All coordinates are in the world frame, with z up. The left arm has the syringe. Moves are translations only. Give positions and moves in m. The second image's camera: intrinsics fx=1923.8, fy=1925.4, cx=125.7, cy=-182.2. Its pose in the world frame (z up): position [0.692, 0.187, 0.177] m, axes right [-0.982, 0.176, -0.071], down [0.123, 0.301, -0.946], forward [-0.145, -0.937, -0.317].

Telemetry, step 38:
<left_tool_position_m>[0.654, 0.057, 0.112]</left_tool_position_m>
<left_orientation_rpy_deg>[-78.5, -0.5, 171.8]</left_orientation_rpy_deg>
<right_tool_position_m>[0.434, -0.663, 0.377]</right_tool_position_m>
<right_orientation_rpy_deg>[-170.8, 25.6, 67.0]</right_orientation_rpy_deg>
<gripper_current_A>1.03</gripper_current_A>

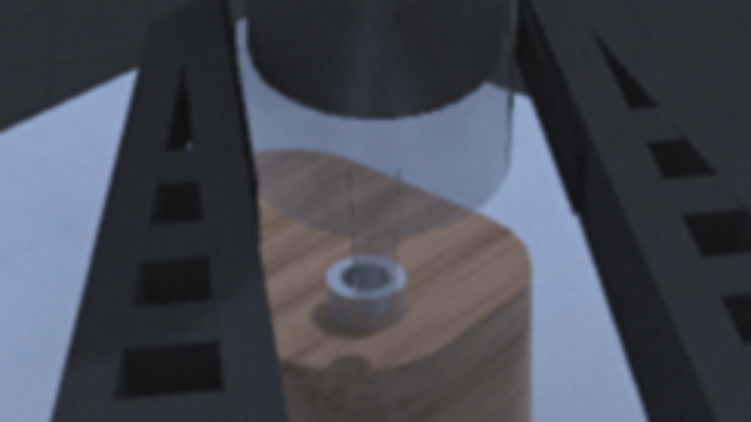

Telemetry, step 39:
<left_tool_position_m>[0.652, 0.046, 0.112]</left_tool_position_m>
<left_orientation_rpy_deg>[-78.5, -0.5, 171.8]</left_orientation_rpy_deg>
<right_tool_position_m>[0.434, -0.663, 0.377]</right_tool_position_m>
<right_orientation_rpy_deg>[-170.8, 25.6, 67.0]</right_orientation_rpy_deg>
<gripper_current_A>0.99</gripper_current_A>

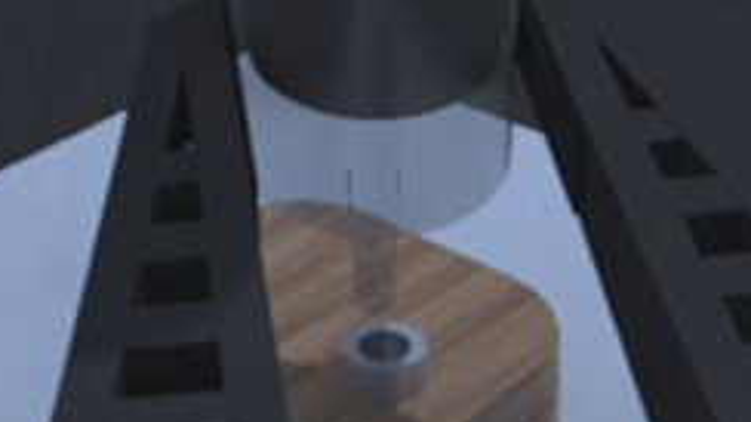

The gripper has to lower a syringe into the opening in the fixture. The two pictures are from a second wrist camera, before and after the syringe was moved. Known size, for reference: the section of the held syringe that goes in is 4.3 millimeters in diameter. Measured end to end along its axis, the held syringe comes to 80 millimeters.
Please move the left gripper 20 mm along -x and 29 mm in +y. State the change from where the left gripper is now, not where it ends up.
[-0.020, 0.029, 0.000]
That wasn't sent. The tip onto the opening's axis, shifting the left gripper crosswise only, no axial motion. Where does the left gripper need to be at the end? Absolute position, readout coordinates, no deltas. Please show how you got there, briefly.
Now at [0.652, 0.046, 0.112]
Move by [0.000, 0.004, 0.000]
x: 0.652 + 0.000 = 0.652
y: 0.046 + 0.004 = 0.050
z: 0.112 + 0.000 = 0.112
Final answer: [0.652, 0.050, 0.112]
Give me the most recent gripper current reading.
0.99 A
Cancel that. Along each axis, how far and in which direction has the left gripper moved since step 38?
[-0.002, -0.011, 0.000]
